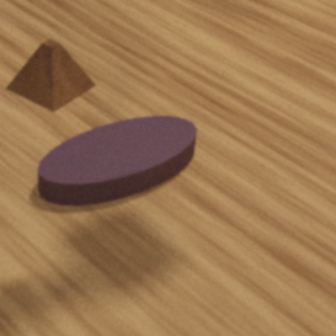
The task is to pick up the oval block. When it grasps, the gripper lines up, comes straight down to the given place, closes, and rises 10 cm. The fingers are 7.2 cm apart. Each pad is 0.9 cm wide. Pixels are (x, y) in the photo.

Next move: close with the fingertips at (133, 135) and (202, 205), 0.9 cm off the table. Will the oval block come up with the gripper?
No
